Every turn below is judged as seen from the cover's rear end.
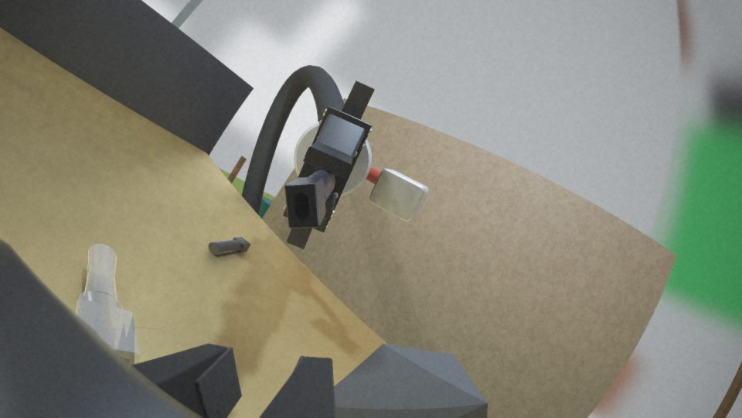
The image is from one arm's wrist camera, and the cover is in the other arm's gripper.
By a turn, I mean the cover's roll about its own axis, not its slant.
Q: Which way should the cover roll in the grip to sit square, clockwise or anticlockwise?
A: anticlockwise

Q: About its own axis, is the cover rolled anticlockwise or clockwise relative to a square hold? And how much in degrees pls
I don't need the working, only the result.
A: 27 degrees clockwise

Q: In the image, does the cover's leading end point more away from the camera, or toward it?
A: toward
